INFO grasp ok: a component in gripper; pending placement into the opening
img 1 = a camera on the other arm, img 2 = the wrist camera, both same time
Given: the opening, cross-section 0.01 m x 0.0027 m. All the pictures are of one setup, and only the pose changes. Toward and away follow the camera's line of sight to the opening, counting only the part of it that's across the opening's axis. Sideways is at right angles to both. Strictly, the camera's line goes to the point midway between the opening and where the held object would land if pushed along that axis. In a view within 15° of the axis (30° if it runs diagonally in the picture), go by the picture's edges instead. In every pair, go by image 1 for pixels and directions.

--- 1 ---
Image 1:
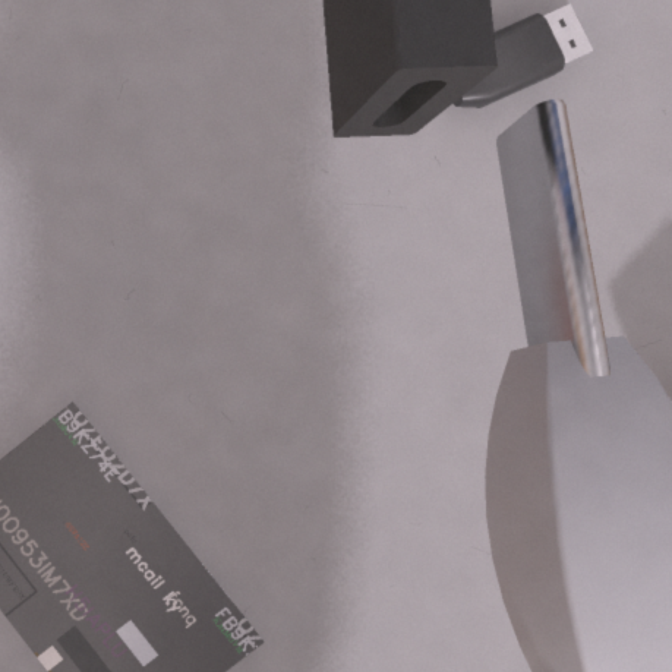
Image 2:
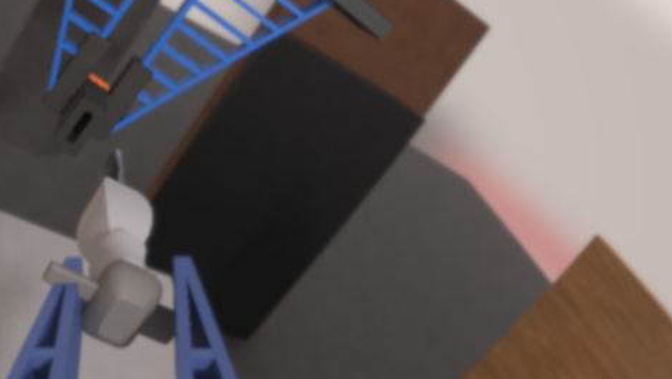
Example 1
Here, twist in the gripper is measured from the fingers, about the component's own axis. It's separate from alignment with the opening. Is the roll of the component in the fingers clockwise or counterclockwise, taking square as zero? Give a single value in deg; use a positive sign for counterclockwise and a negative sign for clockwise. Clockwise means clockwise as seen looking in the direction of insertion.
-30
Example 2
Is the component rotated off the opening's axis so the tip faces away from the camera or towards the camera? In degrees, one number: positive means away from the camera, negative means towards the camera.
0
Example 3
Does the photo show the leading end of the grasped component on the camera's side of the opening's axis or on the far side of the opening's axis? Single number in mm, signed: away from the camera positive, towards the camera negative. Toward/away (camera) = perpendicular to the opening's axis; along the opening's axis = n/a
9.0
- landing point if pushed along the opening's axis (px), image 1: (527, 117)
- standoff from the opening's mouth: 0.3 mm

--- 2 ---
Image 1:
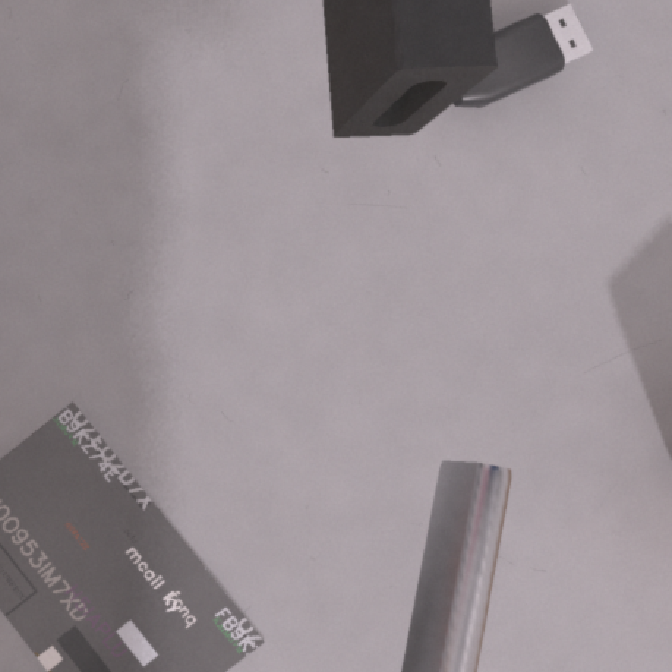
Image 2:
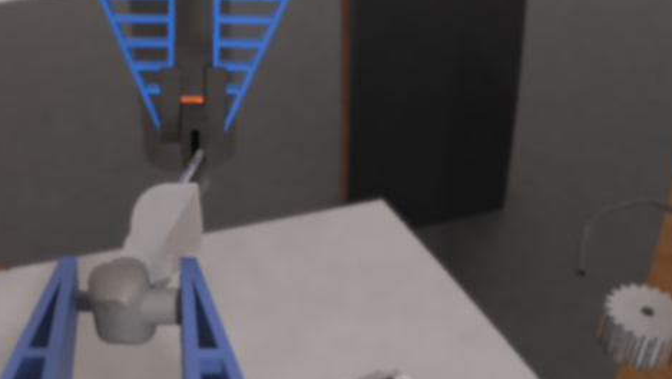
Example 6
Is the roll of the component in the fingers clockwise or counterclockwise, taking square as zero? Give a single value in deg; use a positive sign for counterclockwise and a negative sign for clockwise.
8
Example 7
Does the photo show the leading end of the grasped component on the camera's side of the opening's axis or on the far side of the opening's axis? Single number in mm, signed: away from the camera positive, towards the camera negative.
-3.6
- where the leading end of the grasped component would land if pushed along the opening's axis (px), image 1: (438, 84)
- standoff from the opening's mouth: 28.5 mm

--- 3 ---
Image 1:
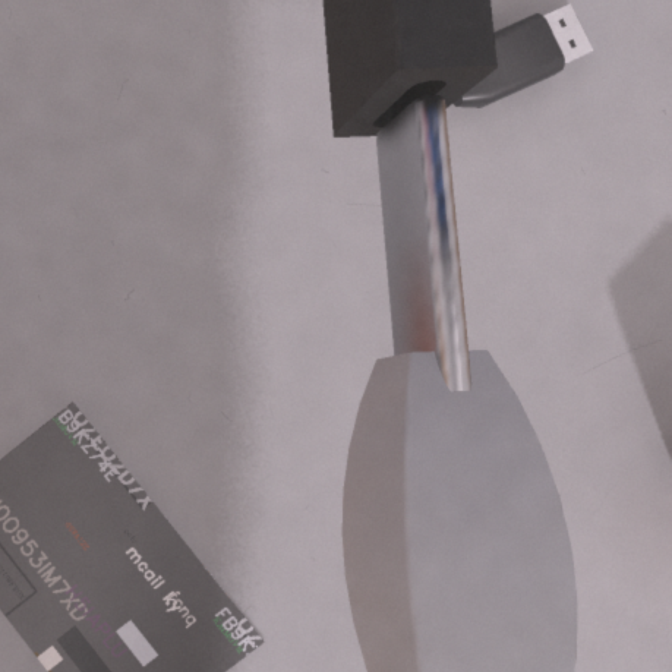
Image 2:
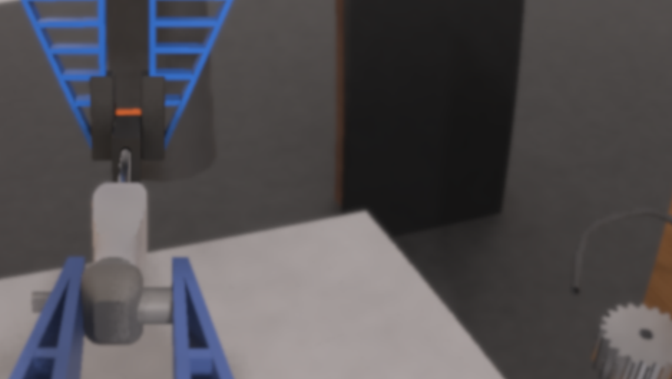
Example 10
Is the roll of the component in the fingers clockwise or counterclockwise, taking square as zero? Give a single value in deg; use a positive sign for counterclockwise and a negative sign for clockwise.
0
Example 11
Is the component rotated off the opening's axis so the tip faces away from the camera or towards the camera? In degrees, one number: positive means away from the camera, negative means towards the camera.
0
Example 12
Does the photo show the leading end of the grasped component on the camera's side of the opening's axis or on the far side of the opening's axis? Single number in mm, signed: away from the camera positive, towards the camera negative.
0.0
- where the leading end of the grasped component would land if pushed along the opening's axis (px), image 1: (407, 105)
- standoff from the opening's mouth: 1.0 mm

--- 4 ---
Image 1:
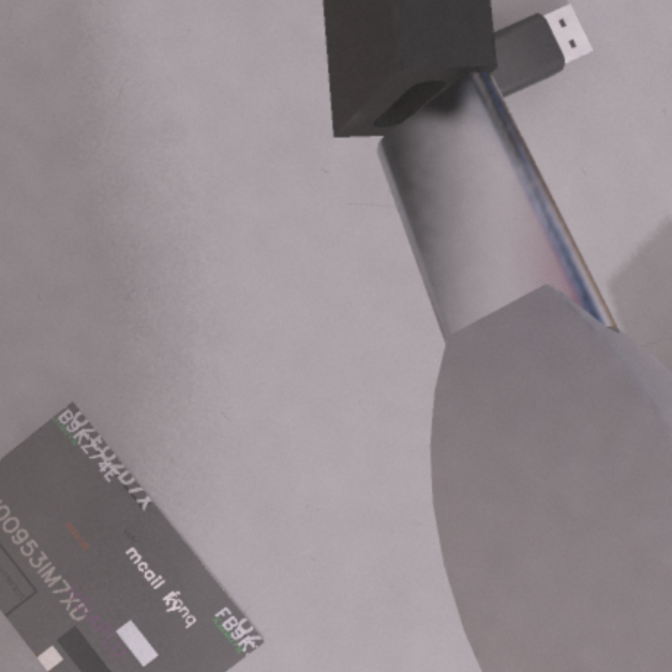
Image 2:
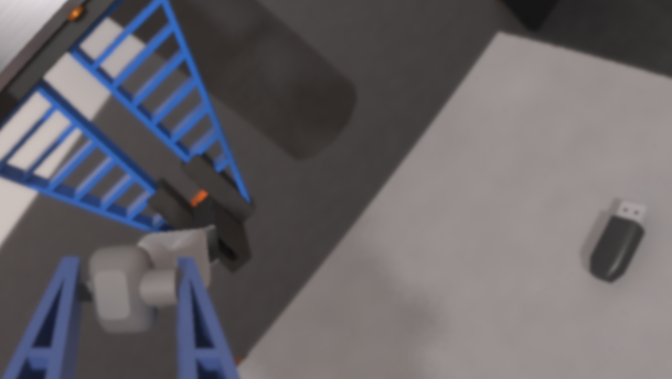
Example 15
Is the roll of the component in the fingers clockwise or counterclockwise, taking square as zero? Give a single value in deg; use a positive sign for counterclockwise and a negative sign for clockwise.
7
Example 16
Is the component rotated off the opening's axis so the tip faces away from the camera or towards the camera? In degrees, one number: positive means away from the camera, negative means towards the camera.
24
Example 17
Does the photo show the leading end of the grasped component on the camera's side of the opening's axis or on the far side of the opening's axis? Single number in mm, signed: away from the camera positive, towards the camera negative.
-3.8
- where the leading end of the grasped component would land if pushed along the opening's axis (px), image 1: (428, 85)
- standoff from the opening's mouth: 2.2 mm

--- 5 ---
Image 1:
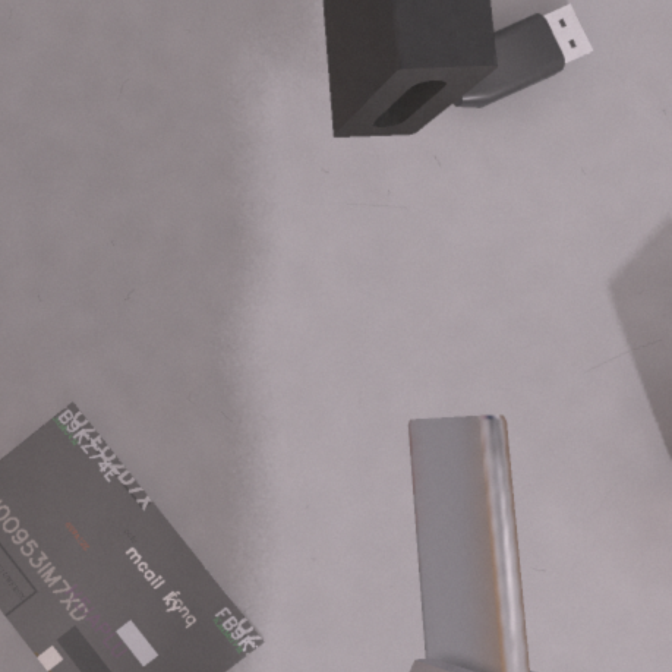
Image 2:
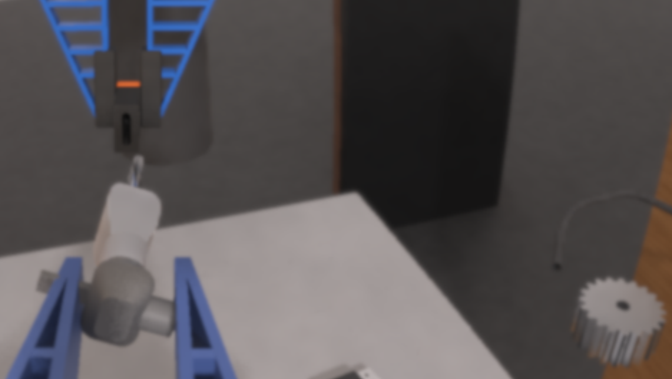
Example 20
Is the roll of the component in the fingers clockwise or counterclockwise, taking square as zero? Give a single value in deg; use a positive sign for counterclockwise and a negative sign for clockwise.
-17
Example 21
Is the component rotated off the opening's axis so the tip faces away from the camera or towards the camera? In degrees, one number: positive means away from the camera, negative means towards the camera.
2
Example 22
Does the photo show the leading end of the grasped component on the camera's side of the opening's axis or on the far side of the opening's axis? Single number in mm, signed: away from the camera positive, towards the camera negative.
4.1
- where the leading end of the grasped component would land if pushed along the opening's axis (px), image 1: (426, 118)
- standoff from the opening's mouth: 25.2 mm
